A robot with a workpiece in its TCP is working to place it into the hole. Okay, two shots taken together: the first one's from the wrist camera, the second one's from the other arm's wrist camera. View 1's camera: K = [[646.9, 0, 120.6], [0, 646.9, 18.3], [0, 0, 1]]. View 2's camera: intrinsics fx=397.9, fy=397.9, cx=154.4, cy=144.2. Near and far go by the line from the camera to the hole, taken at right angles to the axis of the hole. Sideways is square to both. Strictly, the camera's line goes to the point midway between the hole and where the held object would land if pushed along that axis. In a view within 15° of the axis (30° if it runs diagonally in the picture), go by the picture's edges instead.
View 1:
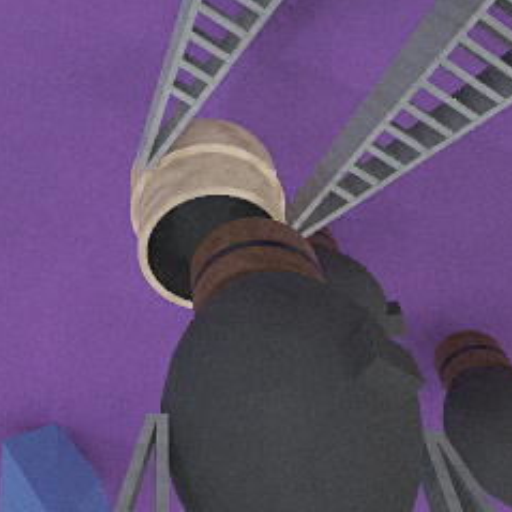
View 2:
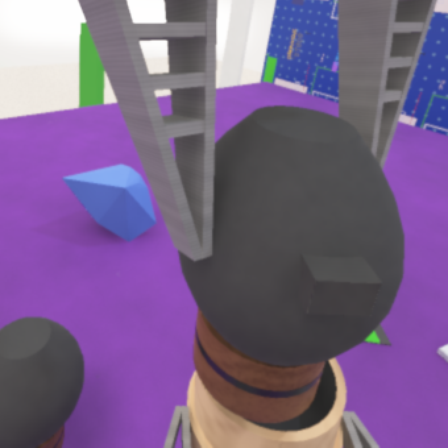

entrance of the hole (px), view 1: (214, 251)
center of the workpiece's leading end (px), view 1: (252, 267)
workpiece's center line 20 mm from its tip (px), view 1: (271, 353)
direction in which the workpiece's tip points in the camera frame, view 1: [0.04, -0.32, 0.95]
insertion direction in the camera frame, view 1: [0.01, -0.36, 0.93]
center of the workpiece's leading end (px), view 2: (252, 364)
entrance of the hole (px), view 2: (268, 365)
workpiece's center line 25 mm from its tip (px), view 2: (273, 261)
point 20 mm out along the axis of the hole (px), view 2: (279, 291)
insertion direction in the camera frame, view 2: [-0.01, 0.93, 0.37]
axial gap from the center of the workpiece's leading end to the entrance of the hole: 6 mm
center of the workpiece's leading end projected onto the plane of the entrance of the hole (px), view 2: (249, 384)
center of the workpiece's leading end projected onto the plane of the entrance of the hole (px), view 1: (247, 247)

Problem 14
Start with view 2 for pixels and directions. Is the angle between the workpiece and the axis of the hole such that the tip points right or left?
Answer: left

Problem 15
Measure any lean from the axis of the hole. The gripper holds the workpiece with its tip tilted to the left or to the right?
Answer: The tip is tilted to the left.

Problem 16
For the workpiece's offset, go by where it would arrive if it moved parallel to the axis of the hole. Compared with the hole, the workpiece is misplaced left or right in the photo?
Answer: Left

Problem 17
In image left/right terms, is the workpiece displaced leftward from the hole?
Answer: Yes

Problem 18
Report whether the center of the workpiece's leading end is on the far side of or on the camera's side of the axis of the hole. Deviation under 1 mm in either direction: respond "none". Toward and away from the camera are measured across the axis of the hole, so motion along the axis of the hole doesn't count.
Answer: camera's side

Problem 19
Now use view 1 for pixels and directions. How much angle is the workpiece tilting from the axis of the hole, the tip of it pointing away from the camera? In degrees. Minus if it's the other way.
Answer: 2

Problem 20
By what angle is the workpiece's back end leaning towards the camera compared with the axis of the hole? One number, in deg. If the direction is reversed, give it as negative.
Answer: 2
